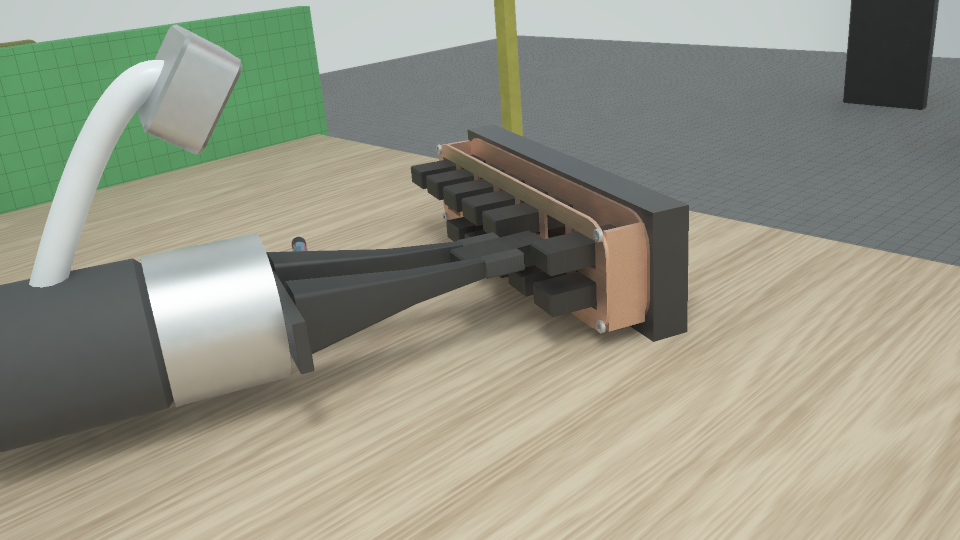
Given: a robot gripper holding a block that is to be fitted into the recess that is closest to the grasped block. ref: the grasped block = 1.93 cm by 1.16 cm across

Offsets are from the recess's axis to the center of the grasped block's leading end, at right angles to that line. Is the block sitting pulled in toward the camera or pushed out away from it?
Pushed out away from the camera, 2.3 mm.
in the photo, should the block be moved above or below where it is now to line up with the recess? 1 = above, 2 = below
1
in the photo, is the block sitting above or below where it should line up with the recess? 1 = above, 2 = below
2
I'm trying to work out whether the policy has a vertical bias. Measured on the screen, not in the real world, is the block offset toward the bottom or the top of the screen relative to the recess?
Bottom
